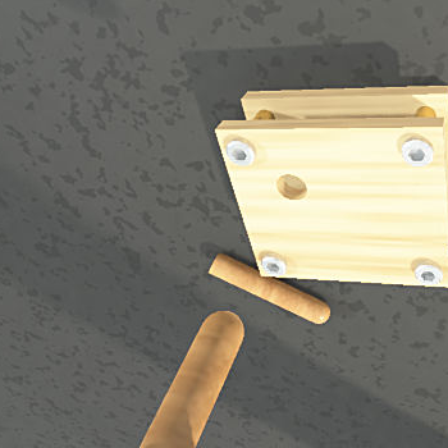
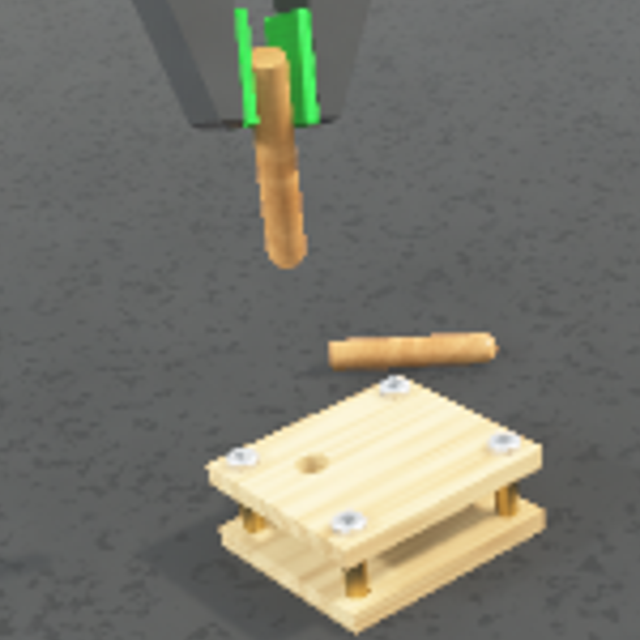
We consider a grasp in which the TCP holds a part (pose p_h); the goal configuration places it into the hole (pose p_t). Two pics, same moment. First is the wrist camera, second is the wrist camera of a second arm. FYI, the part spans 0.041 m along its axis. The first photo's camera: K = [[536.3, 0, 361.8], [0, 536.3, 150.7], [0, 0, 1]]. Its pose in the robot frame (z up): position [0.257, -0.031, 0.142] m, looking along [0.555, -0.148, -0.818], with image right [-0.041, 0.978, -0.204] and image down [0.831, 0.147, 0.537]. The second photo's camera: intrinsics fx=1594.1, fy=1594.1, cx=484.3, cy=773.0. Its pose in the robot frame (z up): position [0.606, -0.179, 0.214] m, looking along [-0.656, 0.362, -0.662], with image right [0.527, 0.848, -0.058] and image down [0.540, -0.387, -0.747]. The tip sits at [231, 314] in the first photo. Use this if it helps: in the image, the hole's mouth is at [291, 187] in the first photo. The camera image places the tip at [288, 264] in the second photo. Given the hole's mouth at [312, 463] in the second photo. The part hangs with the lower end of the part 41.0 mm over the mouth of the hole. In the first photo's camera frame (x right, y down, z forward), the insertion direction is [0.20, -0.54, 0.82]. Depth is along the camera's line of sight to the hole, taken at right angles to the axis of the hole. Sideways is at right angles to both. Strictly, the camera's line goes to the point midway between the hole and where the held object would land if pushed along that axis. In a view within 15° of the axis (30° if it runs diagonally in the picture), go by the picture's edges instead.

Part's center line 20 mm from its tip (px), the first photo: [173, 436]
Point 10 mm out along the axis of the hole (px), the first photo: [277, 214]
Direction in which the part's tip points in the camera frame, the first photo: [0.25, -0.68, 0.69]
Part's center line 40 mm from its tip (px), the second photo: [266, 64]
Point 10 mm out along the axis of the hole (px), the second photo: [305, 420]
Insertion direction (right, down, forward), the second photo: [0.06, 0.75, 0.66]
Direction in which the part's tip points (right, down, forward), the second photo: [0.00, 0.61, 0.79]
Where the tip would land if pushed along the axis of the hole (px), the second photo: [315, 452]
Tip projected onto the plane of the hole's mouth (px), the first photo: [301, 176]

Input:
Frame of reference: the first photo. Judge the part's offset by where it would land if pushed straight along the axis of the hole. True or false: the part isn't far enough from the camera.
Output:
True

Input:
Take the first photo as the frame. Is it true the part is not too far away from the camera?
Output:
Yes

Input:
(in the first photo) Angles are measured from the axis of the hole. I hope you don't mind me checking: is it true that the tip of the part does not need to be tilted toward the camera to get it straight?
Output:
Yes
